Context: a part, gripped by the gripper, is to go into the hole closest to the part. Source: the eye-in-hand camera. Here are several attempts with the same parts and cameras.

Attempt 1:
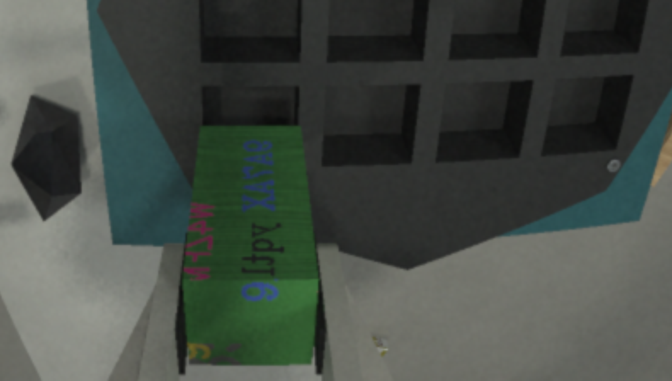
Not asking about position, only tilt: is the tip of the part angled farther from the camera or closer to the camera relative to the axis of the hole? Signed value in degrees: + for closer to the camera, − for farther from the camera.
0
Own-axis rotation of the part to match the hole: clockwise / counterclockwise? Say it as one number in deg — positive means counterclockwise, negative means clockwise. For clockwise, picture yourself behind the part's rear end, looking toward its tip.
0
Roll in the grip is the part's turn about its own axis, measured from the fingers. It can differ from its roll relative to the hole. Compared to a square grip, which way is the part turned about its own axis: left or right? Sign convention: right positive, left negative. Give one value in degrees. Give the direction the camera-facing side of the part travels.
0
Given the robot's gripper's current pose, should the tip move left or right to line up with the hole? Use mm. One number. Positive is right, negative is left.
0.0
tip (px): (250, 167)

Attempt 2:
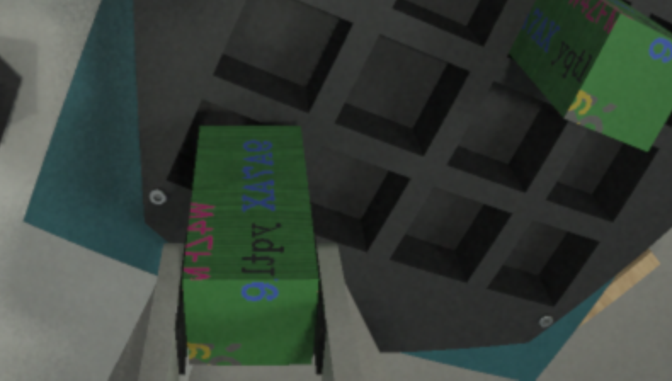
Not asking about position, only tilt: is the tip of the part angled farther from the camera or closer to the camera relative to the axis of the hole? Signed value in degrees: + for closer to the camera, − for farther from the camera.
+5
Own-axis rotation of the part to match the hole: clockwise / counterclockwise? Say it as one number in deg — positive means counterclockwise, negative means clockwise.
-23
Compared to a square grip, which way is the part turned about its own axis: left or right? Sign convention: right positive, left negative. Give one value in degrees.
0
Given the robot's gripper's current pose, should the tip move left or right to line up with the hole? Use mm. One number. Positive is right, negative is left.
-5.6
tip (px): (250, 167)

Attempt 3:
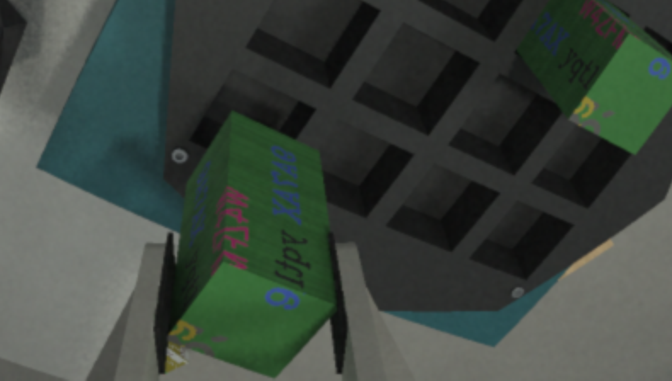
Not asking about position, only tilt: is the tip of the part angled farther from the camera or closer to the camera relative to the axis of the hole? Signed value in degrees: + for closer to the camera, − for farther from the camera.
0
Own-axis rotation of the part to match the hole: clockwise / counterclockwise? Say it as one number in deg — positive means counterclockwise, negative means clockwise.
0
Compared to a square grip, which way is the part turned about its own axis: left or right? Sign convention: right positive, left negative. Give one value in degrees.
+29
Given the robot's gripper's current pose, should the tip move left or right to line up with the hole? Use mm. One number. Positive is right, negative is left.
-0.1
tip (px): (252, 167)

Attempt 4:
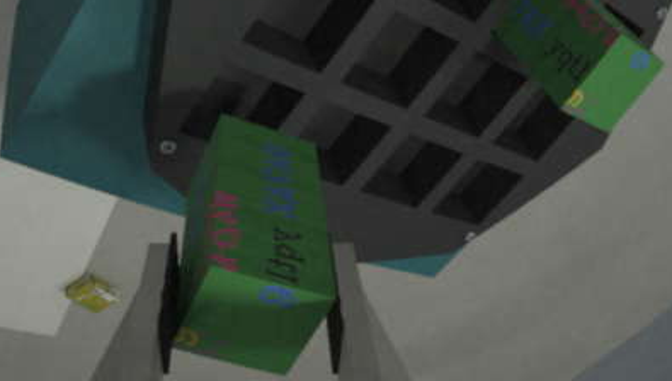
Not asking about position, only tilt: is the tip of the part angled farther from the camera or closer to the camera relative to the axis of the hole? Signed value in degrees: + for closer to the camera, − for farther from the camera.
-12
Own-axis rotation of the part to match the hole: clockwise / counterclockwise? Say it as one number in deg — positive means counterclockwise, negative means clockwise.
-11
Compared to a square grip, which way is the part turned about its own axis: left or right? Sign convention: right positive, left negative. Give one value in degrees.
+21
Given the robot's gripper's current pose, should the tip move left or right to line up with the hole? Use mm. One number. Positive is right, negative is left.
+2.1
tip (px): (250, 167)

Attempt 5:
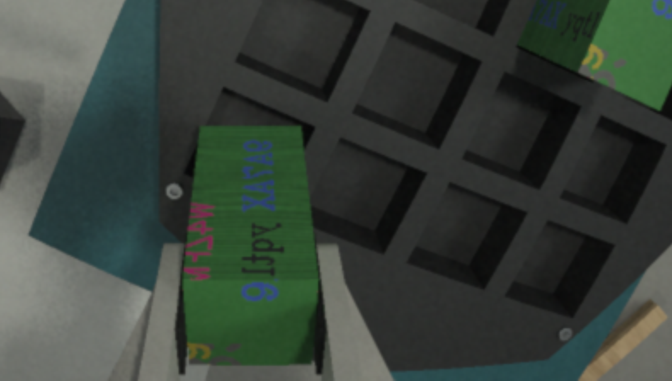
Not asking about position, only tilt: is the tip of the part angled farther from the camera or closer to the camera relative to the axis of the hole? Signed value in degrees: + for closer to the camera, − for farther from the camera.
+16
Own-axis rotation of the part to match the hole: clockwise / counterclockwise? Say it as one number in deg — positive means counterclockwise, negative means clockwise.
-24
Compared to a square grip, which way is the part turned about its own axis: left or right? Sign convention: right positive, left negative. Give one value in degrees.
0
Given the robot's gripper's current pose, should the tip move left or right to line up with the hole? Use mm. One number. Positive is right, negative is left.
-0.6
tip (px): (250, 167)

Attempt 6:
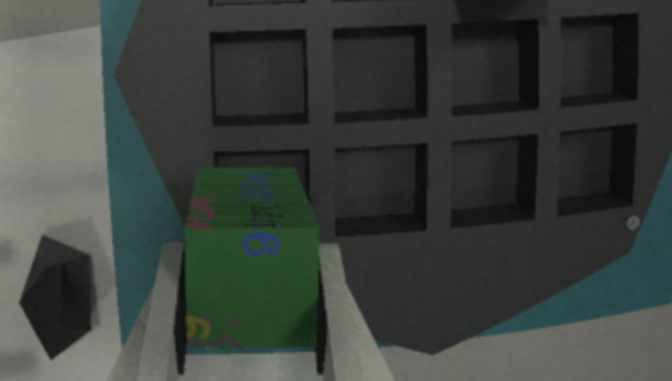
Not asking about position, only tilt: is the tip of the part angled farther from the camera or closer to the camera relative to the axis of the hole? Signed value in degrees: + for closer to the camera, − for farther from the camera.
-3
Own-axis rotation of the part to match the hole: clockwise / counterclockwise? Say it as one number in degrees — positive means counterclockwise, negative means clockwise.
+2
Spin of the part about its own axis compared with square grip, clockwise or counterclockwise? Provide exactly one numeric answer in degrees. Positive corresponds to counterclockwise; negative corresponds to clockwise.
0
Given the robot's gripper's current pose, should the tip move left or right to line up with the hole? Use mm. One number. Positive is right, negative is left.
+4.5
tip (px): (246, 213)

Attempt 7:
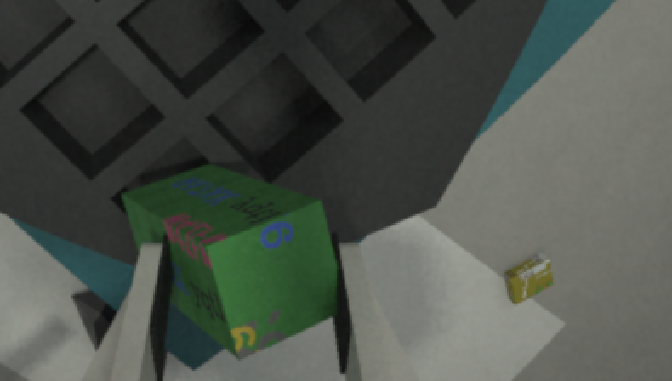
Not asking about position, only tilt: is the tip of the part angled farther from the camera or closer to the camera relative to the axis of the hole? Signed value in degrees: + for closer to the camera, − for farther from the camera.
-13
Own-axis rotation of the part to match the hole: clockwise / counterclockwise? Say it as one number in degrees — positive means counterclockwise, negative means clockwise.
+30
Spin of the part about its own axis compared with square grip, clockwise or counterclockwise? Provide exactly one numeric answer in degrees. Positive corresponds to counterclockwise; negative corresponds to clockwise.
+15
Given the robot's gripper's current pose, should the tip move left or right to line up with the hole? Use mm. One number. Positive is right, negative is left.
+1.6
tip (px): (178, 223)

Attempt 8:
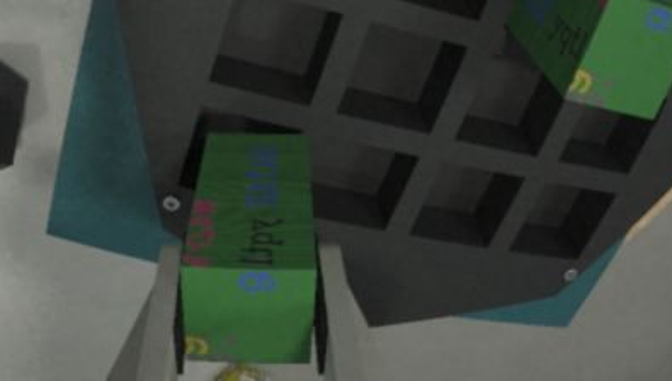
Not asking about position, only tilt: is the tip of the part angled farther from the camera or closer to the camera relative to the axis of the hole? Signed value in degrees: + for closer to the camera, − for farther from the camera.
-5
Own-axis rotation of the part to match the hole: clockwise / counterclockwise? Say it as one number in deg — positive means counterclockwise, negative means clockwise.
-16
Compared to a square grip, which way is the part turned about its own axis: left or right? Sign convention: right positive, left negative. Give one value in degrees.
0
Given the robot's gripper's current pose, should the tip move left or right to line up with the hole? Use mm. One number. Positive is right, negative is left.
-5.4
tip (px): (257, 176)
